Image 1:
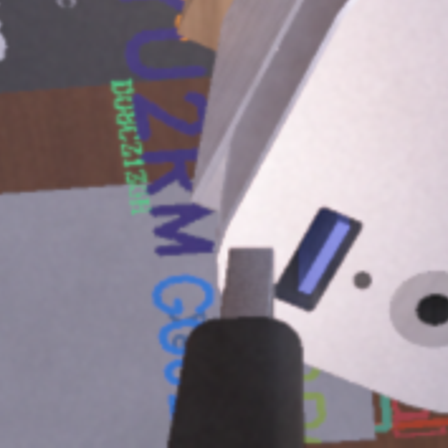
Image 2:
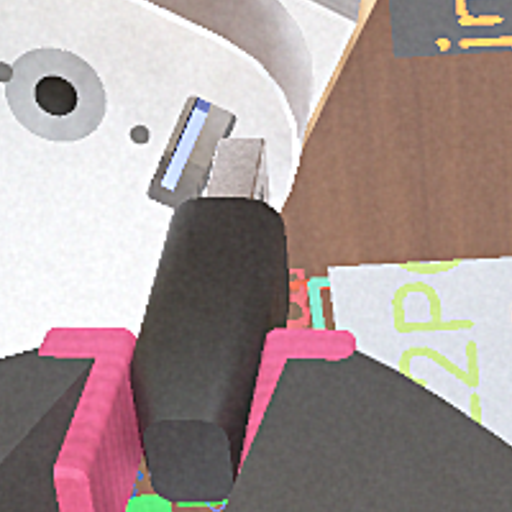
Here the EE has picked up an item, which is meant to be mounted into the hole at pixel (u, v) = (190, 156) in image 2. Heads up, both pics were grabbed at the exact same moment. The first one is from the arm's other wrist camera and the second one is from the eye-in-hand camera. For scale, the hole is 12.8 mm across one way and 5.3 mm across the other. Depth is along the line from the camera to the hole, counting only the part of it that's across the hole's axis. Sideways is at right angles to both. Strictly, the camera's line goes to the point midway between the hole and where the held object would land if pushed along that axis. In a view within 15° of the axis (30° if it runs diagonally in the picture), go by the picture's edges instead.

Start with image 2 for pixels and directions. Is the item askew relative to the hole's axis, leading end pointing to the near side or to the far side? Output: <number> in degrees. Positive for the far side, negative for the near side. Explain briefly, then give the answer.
Leading end at (246, 190)
30 mm back along its center line: (206, 381)
If it were straight, that would be at (203, 351)
The difference has a component of 29.2 px to the far side
At about 10.07 px/mm, that's 29.2 / 10.07 = 2.9 mm
Its rear end leans asin(2.9 / 30) = 6° that way, so its leading end points to the near side
So: -6

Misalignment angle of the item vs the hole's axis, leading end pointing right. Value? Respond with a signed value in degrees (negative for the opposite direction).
-2

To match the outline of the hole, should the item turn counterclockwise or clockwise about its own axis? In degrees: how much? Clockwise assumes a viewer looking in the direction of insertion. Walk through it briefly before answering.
Across its leading end, its midline runs from (224, 189) to (269, 190)
Matched to the hole, that would run from (225, 181) to (268, 199)
So it's rolled about 27° counterclockwise
So: clockwise, 27°

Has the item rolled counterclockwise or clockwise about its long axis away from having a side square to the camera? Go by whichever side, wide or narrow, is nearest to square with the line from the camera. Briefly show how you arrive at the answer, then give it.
Across its leading end, its midline runs from (224, 189) to (269, 190)
Square to the camera, that would run from (224, 184) to (269, 195)
So it's rolled about 15° counterclockwise
So: counterclockwise
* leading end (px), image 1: (252, 299)
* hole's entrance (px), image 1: (316, 260)
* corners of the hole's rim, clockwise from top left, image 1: (320, 204), (366, 223), (312, 314), (268, 296)
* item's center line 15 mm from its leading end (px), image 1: (243, 408)
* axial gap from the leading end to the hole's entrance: 6.5 mm
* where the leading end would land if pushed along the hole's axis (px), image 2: (254, 162)
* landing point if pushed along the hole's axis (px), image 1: (255, 256)

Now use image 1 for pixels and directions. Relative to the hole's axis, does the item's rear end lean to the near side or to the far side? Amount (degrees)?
near side, 6°

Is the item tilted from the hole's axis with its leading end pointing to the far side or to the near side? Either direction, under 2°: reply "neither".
far side
